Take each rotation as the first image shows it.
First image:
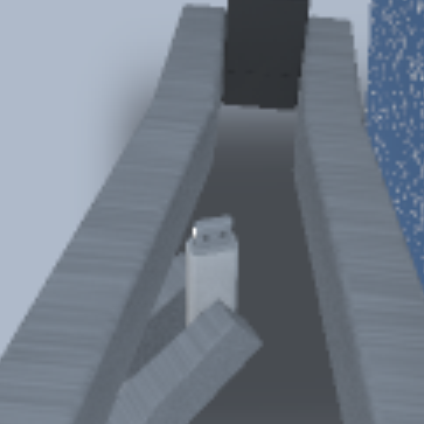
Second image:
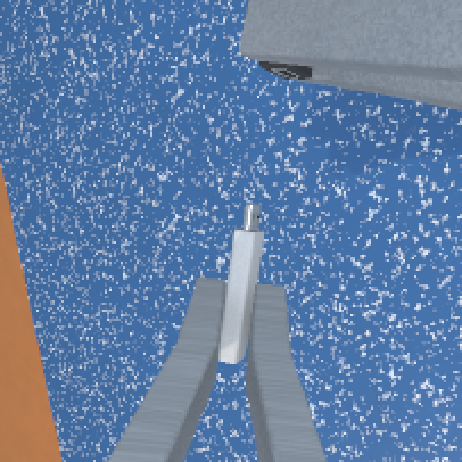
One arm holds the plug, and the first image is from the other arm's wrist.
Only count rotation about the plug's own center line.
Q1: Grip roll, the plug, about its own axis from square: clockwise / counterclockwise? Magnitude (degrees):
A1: 17° clockwise
